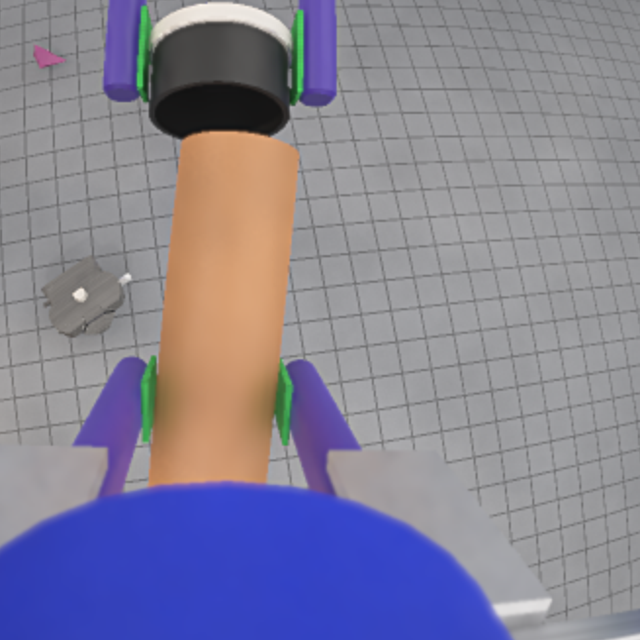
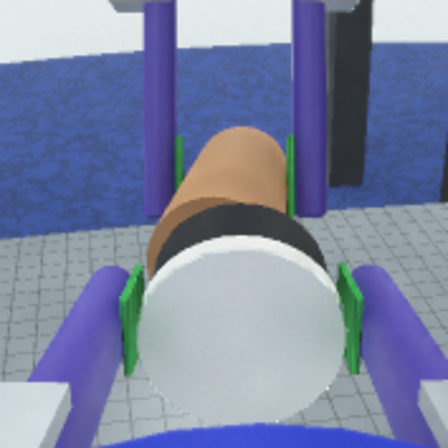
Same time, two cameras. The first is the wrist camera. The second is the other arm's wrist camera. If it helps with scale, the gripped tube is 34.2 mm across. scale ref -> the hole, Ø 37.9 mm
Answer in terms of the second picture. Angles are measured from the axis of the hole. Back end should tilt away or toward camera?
toward

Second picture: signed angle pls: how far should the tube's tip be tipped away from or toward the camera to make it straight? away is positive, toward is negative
+8°

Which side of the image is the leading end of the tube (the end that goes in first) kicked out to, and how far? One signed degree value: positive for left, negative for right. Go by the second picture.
5°

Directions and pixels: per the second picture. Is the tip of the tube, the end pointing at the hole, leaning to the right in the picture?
No

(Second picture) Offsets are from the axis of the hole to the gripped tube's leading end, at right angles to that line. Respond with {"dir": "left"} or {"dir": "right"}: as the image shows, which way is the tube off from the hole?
{"dir": "left"}

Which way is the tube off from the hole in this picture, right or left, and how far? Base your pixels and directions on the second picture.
Left, 6 mm
